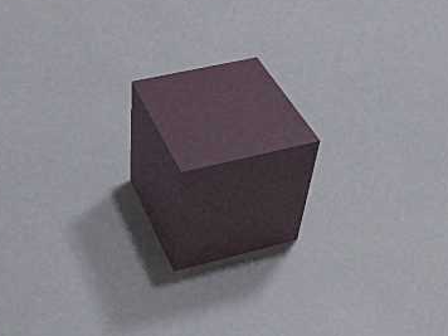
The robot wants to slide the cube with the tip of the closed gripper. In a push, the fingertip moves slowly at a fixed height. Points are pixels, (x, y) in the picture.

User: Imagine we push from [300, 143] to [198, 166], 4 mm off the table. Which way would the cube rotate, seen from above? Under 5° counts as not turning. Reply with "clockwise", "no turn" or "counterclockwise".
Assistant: counterclockwise
